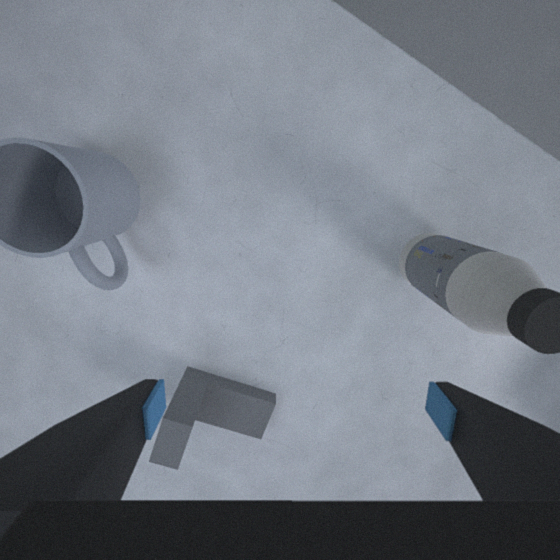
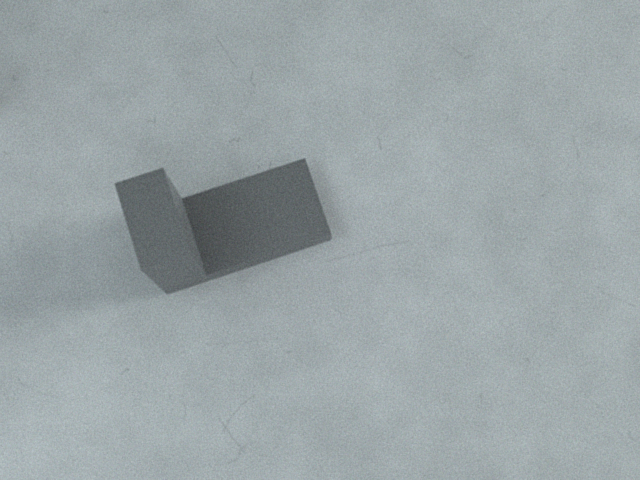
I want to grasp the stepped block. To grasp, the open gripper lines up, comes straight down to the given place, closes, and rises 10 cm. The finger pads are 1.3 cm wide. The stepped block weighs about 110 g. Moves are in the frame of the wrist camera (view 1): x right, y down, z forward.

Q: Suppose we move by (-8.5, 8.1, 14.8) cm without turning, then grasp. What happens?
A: It's held firmly, and lifts cleanly.
